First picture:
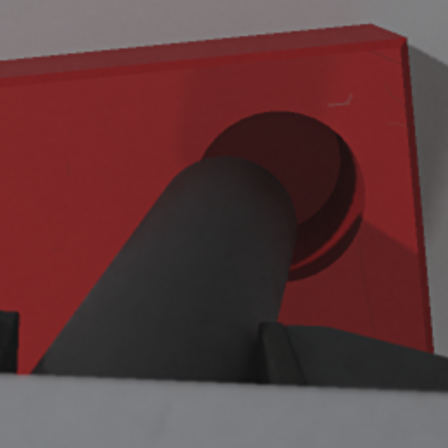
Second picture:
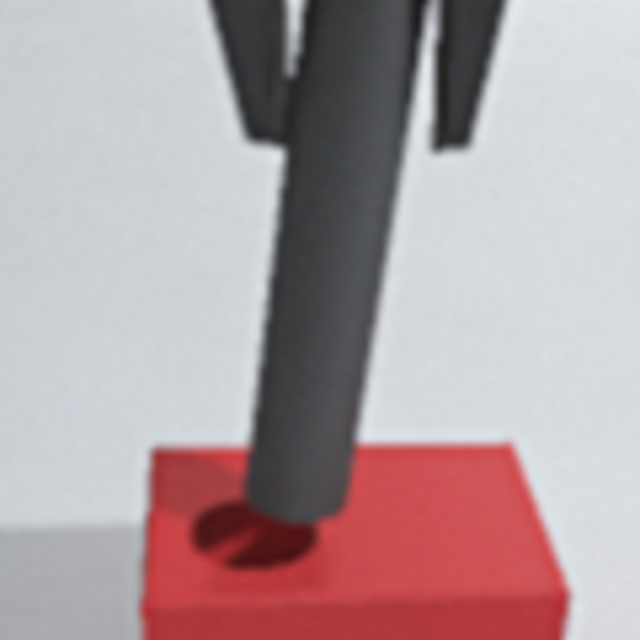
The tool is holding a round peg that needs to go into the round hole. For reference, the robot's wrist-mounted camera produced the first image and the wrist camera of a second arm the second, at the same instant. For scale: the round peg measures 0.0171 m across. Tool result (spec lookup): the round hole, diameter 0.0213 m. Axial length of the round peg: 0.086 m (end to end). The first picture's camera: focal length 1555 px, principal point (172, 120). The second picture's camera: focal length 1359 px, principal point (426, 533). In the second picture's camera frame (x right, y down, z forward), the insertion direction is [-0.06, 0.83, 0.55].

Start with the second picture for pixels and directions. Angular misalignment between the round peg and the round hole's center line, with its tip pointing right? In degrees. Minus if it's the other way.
-6

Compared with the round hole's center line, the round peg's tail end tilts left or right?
right

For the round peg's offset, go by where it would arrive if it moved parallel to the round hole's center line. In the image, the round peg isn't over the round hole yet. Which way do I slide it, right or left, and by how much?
Left, 6.7 mm

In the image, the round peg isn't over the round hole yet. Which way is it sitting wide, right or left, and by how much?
Right, 6.7 mm

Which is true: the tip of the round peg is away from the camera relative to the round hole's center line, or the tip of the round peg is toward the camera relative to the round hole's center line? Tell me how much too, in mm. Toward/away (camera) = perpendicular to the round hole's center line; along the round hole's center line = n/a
away, 2.3 mm

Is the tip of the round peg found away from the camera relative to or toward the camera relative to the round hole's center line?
away

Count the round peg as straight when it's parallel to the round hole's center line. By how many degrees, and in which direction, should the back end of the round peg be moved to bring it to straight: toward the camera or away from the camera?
2°, toward the camera

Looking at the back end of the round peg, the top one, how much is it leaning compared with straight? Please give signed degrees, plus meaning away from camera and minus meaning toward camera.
+2°

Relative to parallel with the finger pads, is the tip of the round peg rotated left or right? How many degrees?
left, 8 degrees
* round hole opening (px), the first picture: (278, 197)
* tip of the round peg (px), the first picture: (225, 226)
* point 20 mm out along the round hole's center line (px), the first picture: (287, 225)
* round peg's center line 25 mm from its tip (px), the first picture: (202, 277)
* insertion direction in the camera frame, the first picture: [0.02, -0.10, 0.99]
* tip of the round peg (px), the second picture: (295, 494)
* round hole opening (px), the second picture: (253, 533)
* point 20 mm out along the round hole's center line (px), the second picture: (252, 423)
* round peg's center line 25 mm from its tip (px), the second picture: (316, 352)
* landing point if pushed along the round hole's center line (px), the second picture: (295, 525)
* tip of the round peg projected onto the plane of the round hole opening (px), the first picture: (225, 218)

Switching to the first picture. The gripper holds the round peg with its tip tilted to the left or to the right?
The tip is tilted to the right.

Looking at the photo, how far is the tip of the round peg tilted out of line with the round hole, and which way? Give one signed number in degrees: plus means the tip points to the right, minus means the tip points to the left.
6°
